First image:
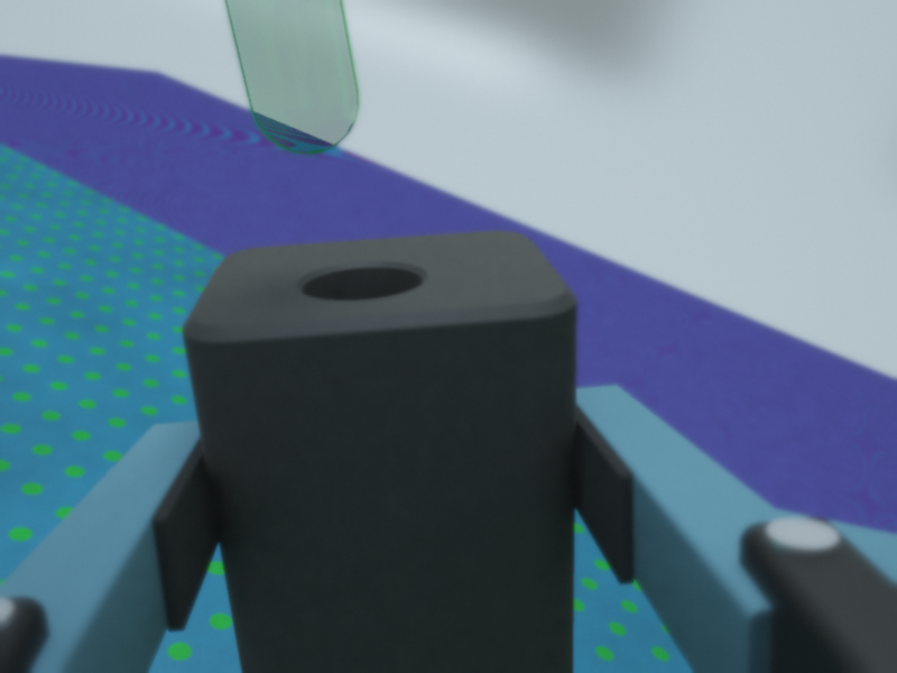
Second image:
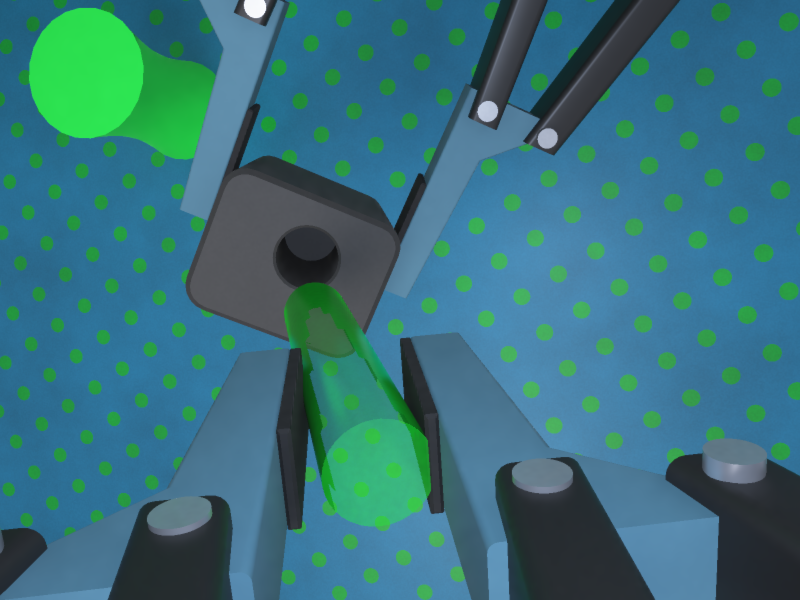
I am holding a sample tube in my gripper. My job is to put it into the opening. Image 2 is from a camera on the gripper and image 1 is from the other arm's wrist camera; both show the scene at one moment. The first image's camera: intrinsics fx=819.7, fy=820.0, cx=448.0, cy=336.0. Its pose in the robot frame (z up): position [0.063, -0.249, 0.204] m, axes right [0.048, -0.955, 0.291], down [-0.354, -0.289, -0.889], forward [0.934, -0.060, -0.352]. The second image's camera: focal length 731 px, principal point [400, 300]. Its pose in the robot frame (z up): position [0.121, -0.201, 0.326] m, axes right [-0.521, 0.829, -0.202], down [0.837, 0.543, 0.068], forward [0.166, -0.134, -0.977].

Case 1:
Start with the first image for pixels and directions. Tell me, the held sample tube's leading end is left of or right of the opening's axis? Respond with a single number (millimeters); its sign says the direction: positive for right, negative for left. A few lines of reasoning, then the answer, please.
Leading end at [316, 152], opening at [362, 279]
Gap along the axis ≈ 13.5 mm
Pushed straight in, it lands at [328, 266]
Its miss has a component of 32.7 px left
Scale that way ≈ 8.7 px/mm
Offset = 32.7 / 8.7 = 3.8 mm
Answer: -3.8
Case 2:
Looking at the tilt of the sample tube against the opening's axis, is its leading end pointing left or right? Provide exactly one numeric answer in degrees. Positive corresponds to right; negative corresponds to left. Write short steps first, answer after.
Leading end at [316, 152]
10 mm back along its center line: [296, 60]
If it were straight, that would be at [306, 58]
The difference has a component of 9.7 px left
At about 9.33 px/mm, that's 9.7 / 9.33 = 1.0 mm
Its tail end leans asin(1.0 / 10) = 6° that way, so its leading end points right
Answer: 6
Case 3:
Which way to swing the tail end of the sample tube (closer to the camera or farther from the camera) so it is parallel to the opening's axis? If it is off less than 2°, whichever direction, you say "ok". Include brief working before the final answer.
If it were straight, the sample tube would be seen about 82° from end-on
It's seen about 79° from end-on
Its tail end leans 82 - 79 = 3° closer to the camera, so its leading end points farther from the camera
Answer: farther
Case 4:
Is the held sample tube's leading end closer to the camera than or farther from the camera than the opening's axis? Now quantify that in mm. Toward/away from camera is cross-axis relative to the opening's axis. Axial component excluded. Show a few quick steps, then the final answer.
Leading end at [316, 152], opening at [362, 279]
Gap along the axis ≈ 13.5 mm
Pushed straight in, it lands at [328, 266]
Its miss has a component of 15.5 px farther from the camera
Scale that way ≈ 2.43 px/mm
Offset = 15.5 / 2.43 = 6.4 mm
Answer: farther, 6.4 mm
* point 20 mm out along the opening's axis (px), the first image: [345, 94]
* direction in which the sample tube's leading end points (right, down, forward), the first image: [0.14, 0.90, 0.42]
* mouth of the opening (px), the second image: [307, 258]
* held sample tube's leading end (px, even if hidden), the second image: [312, 306]
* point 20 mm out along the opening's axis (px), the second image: [303, 278]
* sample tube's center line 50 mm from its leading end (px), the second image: [346, 390]
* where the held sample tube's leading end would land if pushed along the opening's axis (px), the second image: [314, 291]
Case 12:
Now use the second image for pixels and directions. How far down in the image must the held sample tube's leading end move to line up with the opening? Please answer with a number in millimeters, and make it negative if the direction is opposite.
-7.3
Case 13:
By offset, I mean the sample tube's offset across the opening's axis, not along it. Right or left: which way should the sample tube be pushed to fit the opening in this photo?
It should be pushed to the left.
